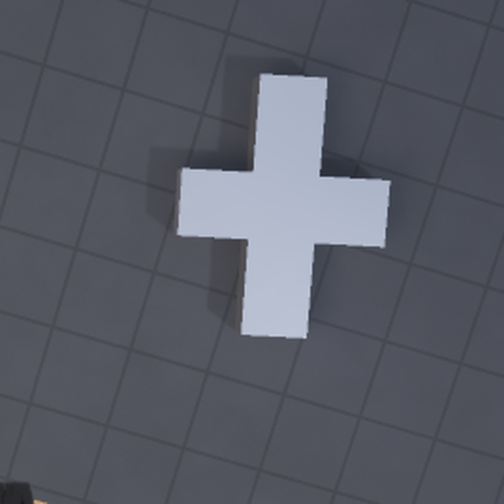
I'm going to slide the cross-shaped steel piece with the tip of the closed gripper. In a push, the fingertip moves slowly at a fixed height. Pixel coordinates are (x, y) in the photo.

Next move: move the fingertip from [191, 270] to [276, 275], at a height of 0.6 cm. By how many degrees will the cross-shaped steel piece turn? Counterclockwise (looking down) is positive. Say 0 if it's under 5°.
19
